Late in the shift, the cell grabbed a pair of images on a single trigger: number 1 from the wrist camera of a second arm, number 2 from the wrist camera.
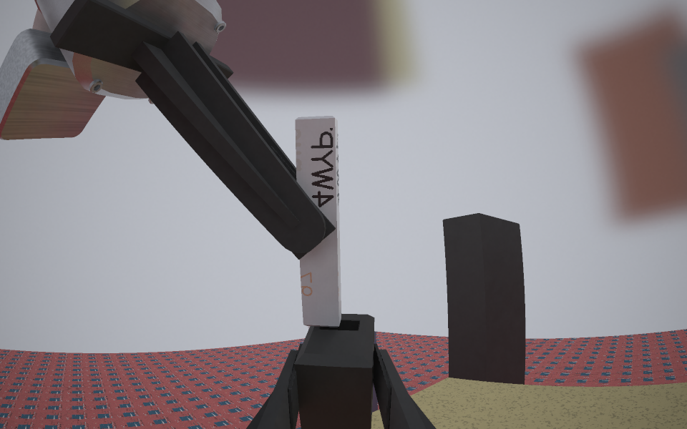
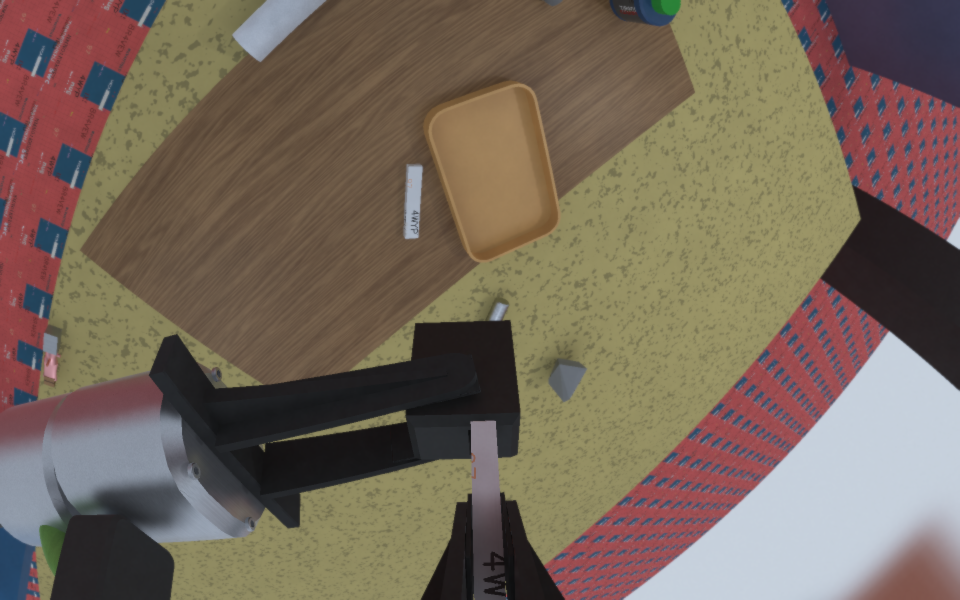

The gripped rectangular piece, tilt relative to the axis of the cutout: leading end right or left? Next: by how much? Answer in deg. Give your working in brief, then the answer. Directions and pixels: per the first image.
Leading end at [322, 323]
50 mm back along its center line: [317, 165]
If it were straight, that would be at [317, 165]
The difference has a component of 0.0 px right
At about 3.42 px/mm, that's 0.0 / 3.42 = 0.0 mm
Its back end leans asin(0.0 / 50) = 0° that way
So: 0 degrees
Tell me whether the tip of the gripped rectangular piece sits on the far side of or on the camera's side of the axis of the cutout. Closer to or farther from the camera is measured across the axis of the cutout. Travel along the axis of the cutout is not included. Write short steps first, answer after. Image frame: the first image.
The first image: leading end at [322, 323], cutout at [339, 324]
The second image: leading end at [483, 431], cutout at [482, 442]
Let g be the gap along the axis, d the offset away from the first image's camera, and s the offset to the right in the first image
s ≈ -5.5 mm
In the first image it looks 0.6 mm out along the axis: 0.89 g + 0.45 d + 0.01 s = 0.6
In the second image it looks 0.3 mm across the axis (right is positive): 0.99 d + 0.14 s = 0.3
Solving: g = 0.2 mm, d = 1.1 mm
So: far side
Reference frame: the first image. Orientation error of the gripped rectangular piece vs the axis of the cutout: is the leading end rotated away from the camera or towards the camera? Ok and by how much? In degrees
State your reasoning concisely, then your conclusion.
If it were straight, the gripped rectangular piece would be seen about 63° from end-on
It's seen about 63° from end-on
Its back end leans 63 - 63 = 0°
So: 0 degrees
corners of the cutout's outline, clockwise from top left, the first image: [322, 318], [359, 319], [358, 330], [319, 328]
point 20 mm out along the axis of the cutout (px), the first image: [338, 265]
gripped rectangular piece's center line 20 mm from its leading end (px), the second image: [485, 494]
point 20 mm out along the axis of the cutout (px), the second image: [484, 503]
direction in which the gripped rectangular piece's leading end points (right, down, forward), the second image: [-0.03, -0.62, 0.78]
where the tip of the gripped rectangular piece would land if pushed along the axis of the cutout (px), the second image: [483, 431]
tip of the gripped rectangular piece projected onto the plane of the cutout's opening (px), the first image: [322, 323]
